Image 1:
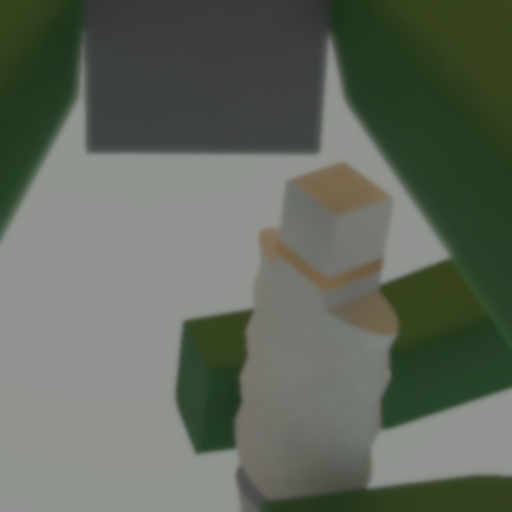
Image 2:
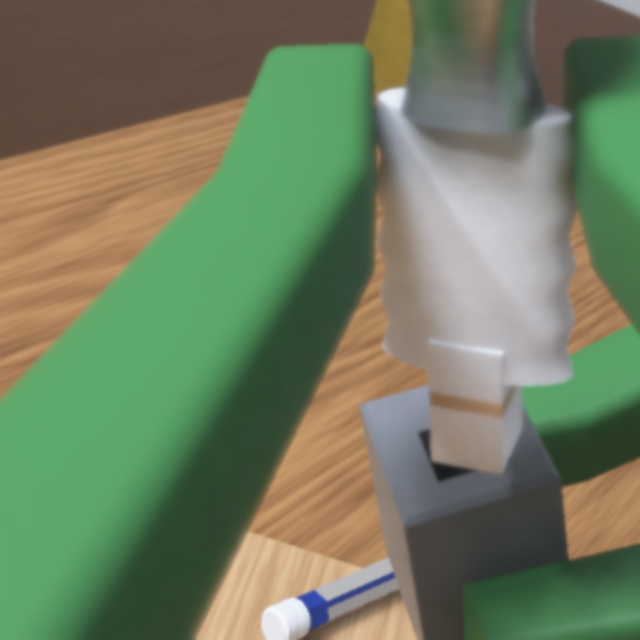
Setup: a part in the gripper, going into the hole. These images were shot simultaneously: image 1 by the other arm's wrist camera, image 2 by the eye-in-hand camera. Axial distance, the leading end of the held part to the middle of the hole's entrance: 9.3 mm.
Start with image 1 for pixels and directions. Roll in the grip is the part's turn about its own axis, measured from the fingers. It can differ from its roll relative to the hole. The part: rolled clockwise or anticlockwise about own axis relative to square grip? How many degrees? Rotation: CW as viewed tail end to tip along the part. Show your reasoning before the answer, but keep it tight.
Across its tip, its midline runs from (315, 169) to (365, 207)
Square in the fingers, that would run from (326, 167) to (354, 209)
So it's rolled about 20° clockwise
Answer: 20° clockwise
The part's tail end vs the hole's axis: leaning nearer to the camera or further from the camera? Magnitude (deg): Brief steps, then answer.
Tip at (340, 187)
30 mm back along its center line: (296, 476)
If it were straight, that would be at (318, 447)
The difference has a component of 32.4 px nearer to the camera
At about 8.92 px/mm, that's 32.4 / 8.92 = 3.6 mm
Its tail end leans asin(3.6 / 30) = 7° that way, so its tip points further from the camera
Answer: 7° nearer
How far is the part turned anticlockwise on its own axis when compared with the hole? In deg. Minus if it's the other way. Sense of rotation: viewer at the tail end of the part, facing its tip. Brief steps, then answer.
Across its tip, its midline runs from (315, 169) to (365, 207)
Matched to the hole, that would run from (335, 167) to (344, 209)
So it's rolled about 34° clockwise
Answer: -34
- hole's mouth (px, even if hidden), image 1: (219, 100)
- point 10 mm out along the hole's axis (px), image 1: (216, 201)
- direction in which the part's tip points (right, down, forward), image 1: [0.08, -0.90, -0.42]
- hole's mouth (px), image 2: (463, 446)
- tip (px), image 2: (477, 446)
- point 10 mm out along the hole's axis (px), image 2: (452, 364)
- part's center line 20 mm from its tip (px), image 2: (474, 240)
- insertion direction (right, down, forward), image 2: [0.10, 0.85, 0.52]
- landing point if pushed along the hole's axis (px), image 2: (487, 524)
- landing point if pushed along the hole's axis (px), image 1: (347, 94)
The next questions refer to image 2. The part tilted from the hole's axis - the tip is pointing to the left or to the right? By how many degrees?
5° left
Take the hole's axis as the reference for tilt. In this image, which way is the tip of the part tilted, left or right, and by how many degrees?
Left, 5 degrees
